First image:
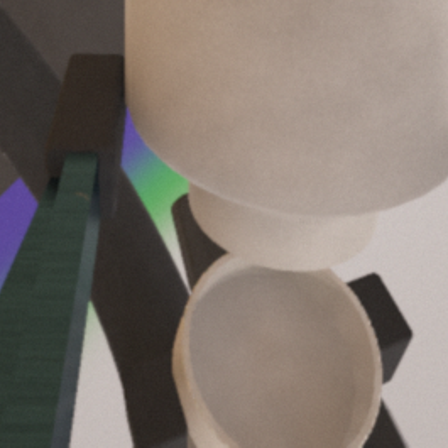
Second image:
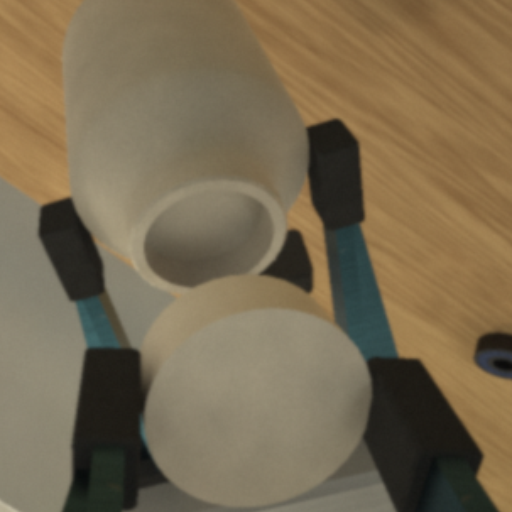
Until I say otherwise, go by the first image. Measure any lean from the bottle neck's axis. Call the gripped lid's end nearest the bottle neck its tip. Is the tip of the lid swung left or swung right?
It's swung right.

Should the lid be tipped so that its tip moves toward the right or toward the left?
Its tip should move toward the left.

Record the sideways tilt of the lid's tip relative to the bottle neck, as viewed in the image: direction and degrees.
Right, 11°

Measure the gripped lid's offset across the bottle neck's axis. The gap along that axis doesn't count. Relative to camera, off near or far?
Near

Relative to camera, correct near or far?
Far

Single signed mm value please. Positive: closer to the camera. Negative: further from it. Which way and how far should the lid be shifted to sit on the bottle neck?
-6.2

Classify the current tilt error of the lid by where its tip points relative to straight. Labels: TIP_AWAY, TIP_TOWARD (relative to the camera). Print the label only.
TIP_TOWARD

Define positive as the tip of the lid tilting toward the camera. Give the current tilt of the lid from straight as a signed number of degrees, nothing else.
21

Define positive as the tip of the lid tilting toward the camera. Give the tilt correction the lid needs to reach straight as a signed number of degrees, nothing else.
-21

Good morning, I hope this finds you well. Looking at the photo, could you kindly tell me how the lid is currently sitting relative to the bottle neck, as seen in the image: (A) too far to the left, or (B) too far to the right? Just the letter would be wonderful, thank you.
B

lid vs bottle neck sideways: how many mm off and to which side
3.0 mm, right
